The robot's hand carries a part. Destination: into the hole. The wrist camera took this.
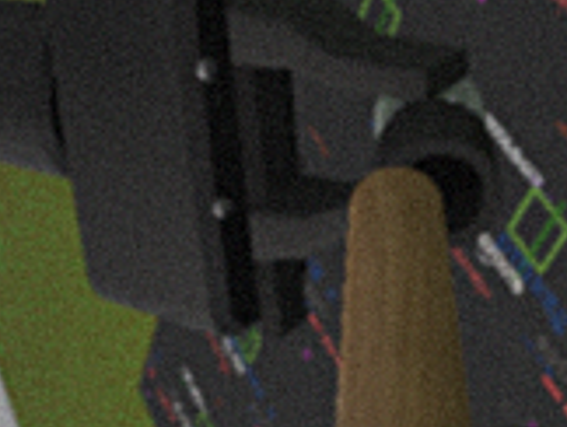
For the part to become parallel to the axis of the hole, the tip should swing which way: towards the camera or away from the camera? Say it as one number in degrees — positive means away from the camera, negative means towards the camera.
-1
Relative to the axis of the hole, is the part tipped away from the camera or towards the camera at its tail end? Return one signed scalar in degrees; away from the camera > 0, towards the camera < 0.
-1
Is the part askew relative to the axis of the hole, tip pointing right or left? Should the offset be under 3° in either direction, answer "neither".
neither
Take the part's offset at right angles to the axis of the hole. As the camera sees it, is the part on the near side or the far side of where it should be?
the near side
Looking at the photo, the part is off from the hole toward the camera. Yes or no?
Yes
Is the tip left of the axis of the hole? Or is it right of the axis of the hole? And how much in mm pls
8 mm left
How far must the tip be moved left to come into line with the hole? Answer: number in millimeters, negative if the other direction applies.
-8
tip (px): (396,208)
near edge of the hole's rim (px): (436,153)
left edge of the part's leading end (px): (350,211)
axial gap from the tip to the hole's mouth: 19 mm
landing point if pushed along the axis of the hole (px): (395,164)
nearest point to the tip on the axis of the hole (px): (444,243)
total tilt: 1°
